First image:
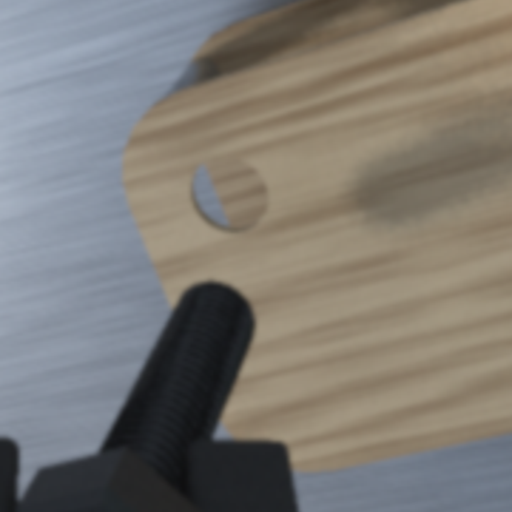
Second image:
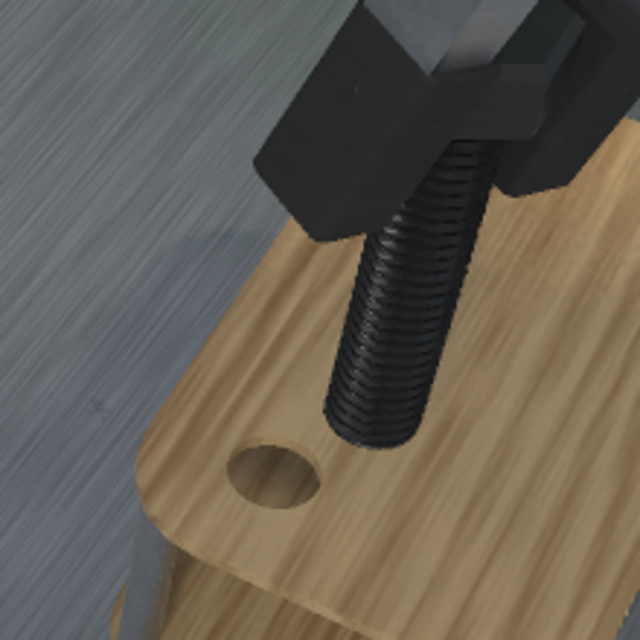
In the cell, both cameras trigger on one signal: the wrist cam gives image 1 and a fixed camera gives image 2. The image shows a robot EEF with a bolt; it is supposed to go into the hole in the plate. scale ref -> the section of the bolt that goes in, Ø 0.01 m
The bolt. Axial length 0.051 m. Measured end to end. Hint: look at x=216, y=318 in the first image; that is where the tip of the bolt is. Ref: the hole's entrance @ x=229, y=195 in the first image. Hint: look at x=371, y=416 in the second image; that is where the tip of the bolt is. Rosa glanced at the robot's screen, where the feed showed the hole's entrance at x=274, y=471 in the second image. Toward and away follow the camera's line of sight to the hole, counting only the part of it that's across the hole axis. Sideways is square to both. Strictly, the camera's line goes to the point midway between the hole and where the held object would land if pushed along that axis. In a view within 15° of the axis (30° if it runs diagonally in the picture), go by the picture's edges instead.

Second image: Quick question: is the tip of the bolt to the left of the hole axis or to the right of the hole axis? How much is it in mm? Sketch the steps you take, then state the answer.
Tip at x=371, y=416, hole at x=274, y=471
Gap along the axis ≈ 16.1 mm
Pushed straight in, it lands at x=344, y=512
Its miss has a component of 77.8 px to the right
Scale that way ≈ 9.42 px/mm
Offset = 77.8 / 9.42 = 8.3 mm
Final answer: right, 8.3 mm
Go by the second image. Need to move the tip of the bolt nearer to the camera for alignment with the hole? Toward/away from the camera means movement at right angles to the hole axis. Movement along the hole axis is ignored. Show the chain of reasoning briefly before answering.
The second image: tip at x=371, y=416, hole at x=274, y=471
The first image: tip at x=216, y=318, hole at x=229, y=195
Let g be the gap along the axis, d the offset away from the second image's camera, and s the offset to the right in the second image
s ≈ 8.3 mm
In the second image it looks 7.7 mm out along the axis: 0.64 g + 0.77 d - 0.02 s = 7.7
In the first image it looks 13.1 mm out along the axis: 0.45 g - 0.8 d + 0.4 s = 13.1
Solving: g = 16.1 mm, d = -3.2 mm
Final answer: no
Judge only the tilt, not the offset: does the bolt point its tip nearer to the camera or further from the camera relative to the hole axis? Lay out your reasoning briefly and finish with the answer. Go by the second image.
Tip at x=371, y=416
30 mm back along its center line: x=431, y=197
If it were straight, that would be at x=431, y=206
The difference has a component of 9.0 px further from the camera
At about 7.63 px/mm, that's 9.0 / 7.63 = 1.2 mm
Its rear end leans asin(1.2 / 30) = 2° that way, so its tip points nearer to the camera
Final answer: nearer
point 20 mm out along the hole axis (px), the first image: x=189, y=263
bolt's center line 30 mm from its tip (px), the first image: x=152, y=453
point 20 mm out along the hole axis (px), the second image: x=303, y=350
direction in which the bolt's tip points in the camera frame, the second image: [0.01, 0.63, 0.78]
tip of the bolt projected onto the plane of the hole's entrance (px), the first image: x=245, y=259
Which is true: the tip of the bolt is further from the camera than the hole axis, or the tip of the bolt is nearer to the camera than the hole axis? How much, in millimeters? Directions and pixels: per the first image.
further, 6.7 mm
